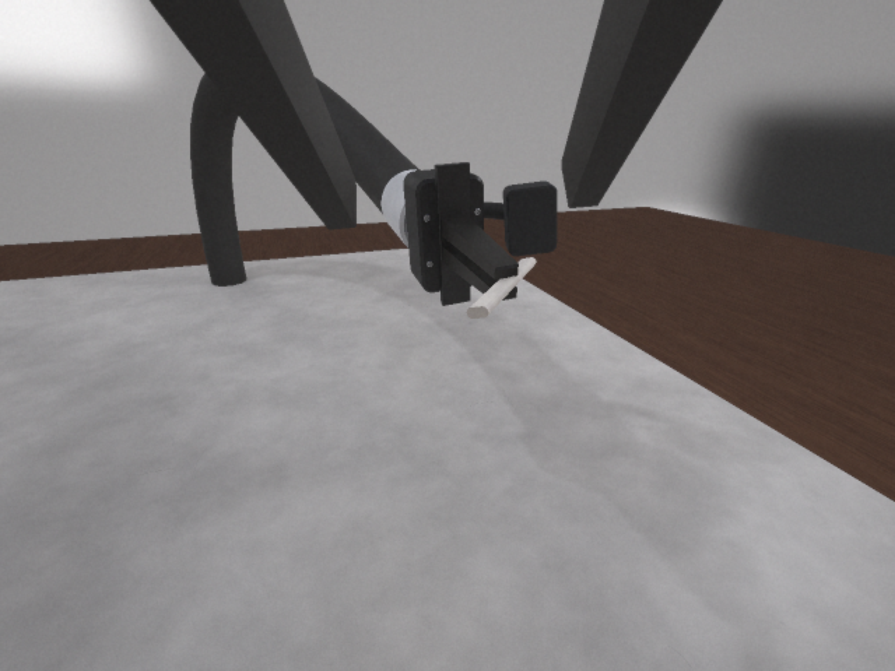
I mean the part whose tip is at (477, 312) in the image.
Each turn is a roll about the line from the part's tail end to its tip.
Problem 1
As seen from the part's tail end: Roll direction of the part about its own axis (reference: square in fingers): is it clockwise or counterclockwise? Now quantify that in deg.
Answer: Clockwise, 16°
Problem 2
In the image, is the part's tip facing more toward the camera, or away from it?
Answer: Toward
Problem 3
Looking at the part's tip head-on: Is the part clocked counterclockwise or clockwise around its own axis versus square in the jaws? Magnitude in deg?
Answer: Counterclockwise, 16°
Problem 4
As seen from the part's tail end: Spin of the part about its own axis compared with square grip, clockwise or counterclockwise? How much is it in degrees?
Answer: Clockwise, 16°
